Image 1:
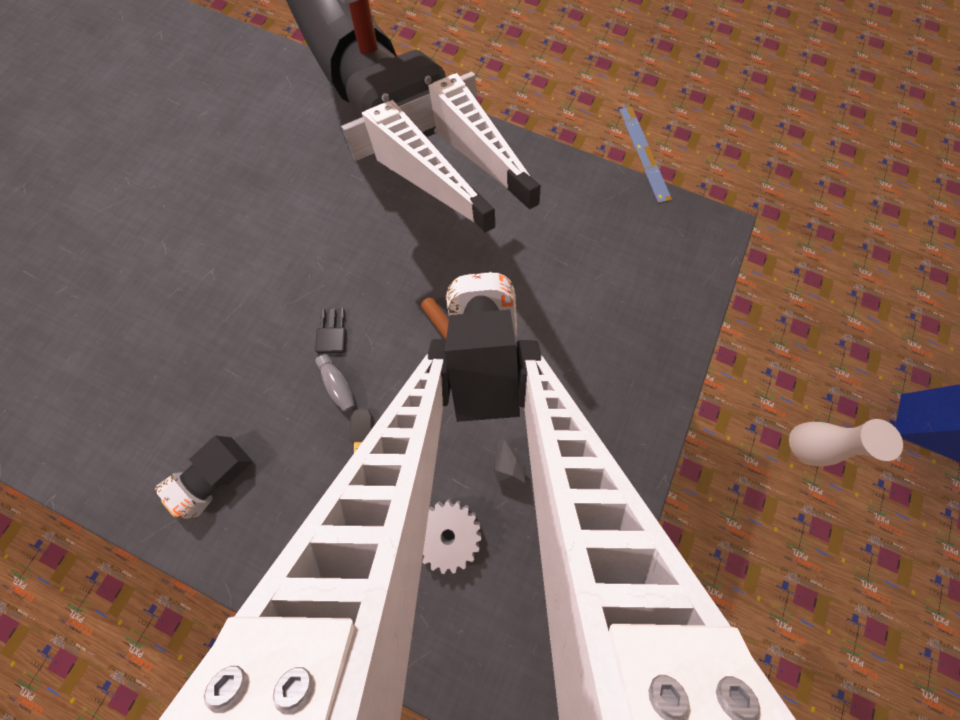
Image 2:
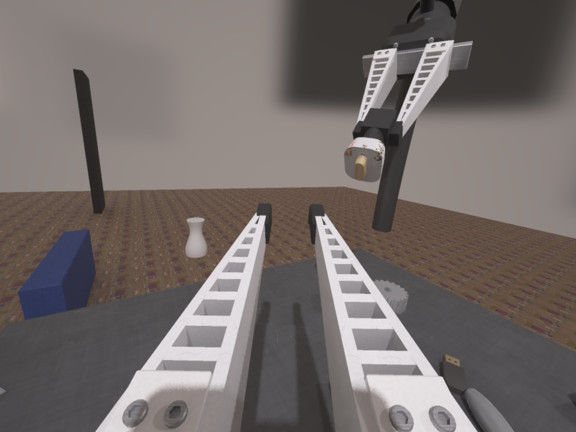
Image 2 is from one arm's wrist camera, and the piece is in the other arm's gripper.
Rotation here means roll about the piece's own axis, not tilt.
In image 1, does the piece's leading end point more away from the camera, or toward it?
Away
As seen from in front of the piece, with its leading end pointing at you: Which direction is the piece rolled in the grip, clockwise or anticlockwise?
Clockwise
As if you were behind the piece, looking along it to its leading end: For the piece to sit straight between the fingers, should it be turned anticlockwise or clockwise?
Clockwise
